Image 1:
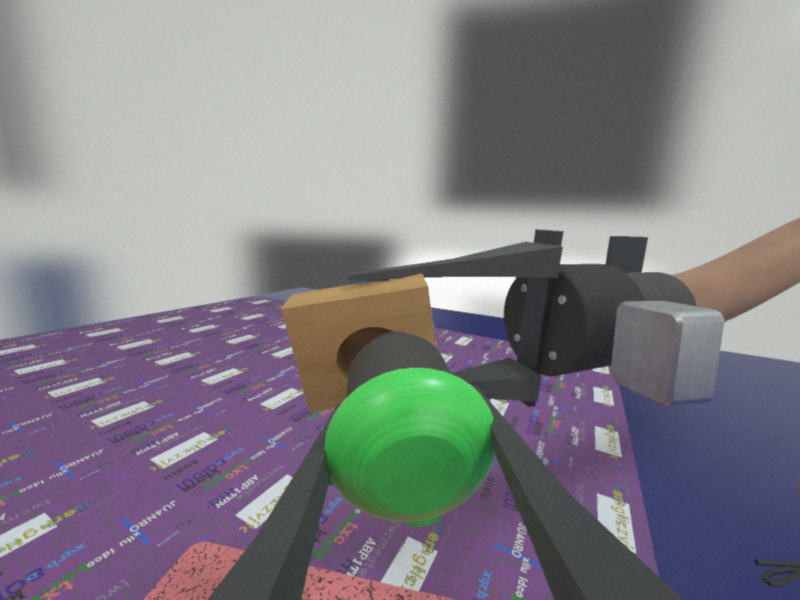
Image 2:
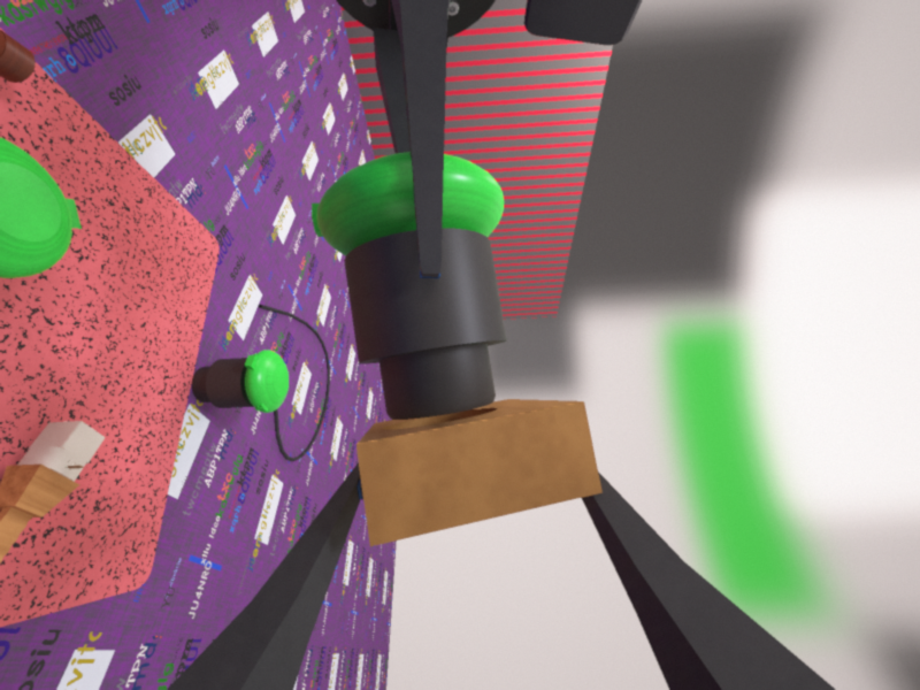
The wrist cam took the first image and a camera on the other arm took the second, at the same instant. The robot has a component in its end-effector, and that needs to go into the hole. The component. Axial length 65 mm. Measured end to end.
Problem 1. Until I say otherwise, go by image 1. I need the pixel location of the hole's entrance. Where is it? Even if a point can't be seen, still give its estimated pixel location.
[374, 361]
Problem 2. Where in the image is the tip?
[394, 361]
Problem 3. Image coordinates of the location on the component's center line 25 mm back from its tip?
[400, 392]
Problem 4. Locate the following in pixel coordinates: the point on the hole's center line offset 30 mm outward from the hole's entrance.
[373, 400]
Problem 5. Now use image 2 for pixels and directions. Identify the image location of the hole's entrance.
[440, 418]
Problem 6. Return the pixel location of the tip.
[442, 409]
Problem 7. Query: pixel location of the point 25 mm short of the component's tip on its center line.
[428, 319]
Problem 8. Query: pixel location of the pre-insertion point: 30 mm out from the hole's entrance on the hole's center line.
[424, 319]
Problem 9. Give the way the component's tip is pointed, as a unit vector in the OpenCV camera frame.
[0.16, 0.99, -0.06]
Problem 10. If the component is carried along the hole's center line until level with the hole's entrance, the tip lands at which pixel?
[444, 419]
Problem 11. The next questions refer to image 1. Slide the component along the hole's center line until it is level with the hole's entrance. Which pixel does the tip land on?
[394, 357]
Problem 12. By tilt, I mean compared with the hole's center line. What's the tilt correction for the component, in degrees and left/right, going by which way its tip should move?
3° right
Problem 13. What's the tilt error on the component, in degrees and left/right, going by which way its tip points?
3° left
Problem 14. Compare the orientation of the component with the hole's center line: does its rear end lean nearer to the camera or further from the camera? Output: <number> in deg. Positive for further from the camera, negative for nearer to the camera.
0
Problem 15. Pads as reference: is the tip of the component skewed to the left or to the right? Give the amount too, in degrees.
5° left
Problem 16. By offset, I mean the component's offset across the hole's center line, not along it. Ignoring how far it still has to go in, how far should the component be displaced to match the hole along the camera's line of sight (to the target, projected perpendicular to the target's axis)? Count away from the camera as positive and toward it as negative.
+1.1 mm
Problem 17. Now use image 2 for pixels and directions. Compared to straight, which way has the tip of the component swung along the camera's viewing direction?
Away from the camera
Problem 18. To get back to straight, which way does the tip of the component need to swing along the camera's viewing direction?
Toward the camera
